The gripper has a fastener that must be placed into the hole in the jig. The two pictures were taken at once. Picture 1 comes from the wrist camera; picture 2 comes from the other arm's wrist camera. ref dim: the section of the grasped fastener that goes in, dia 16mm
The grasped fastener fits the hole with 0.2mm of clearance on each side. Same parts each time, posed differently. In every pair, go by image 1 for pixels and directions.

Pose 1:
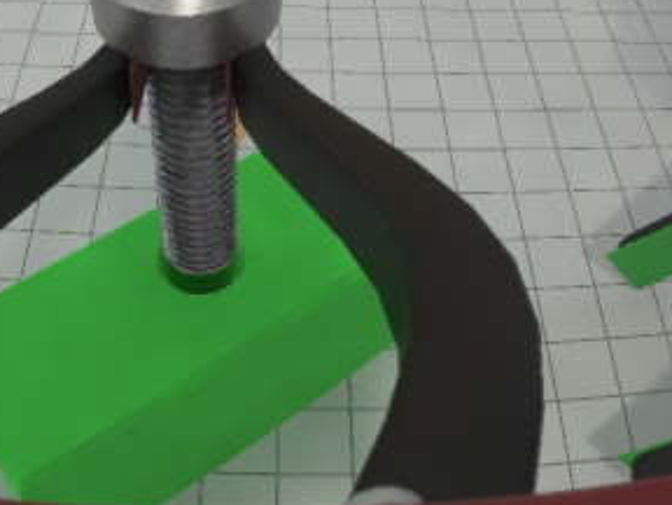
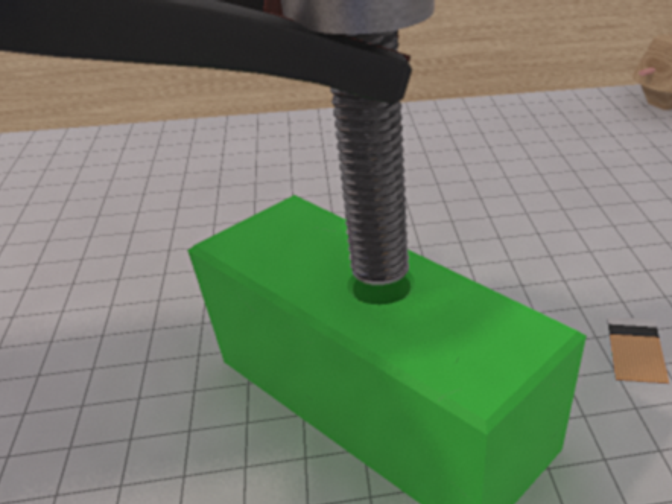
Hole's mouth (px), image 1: (201, 259)

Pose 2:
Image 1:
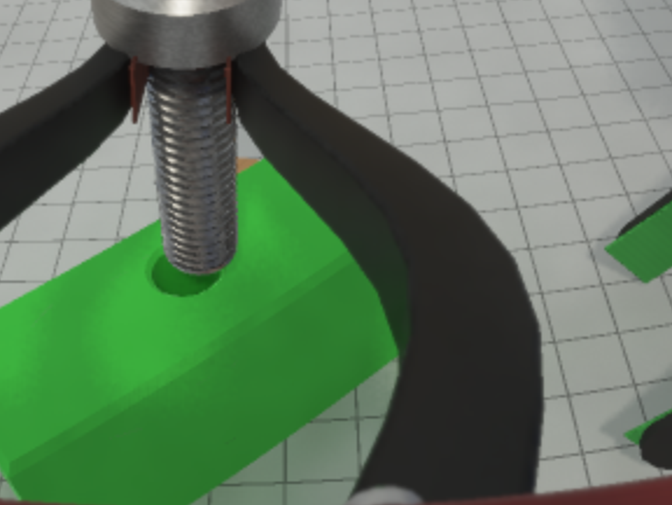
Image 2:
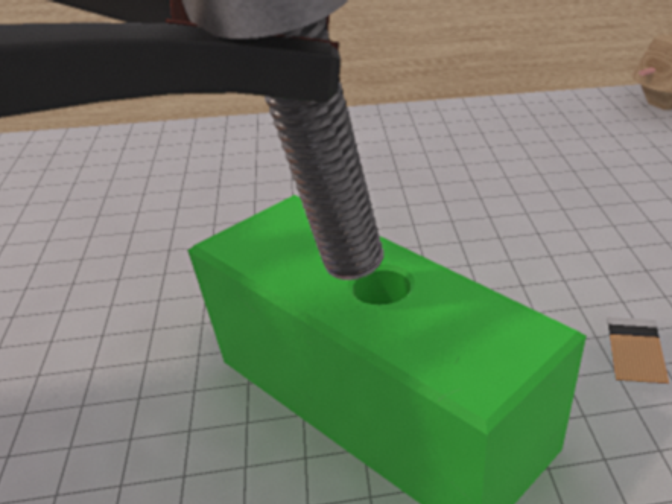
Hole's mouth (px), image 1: (186, 265)

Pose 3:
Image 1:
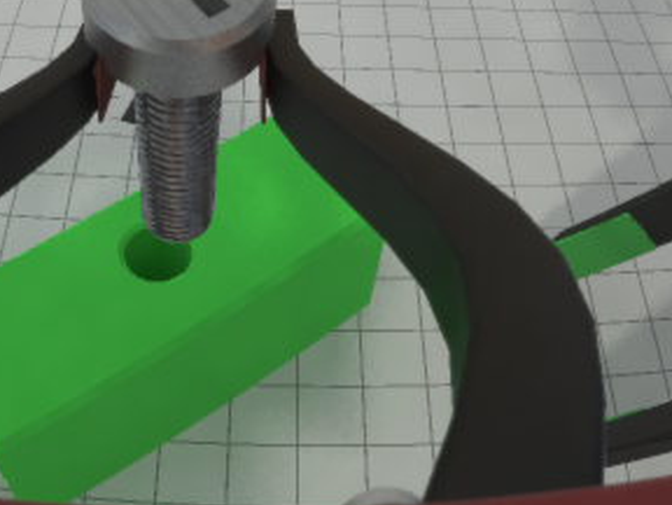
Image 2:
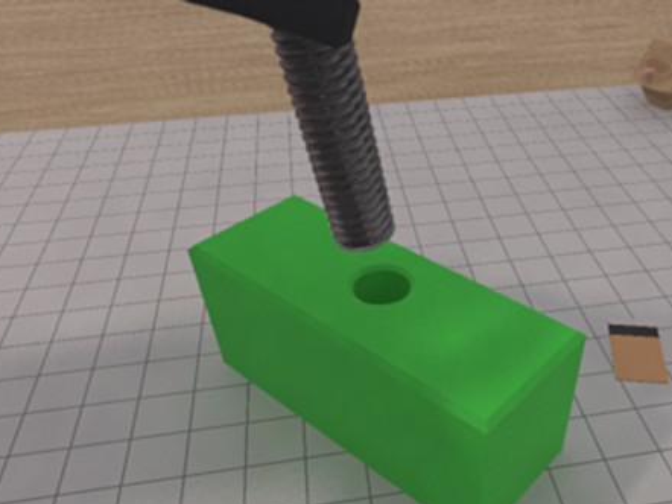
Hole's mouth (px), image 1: (157, 250)
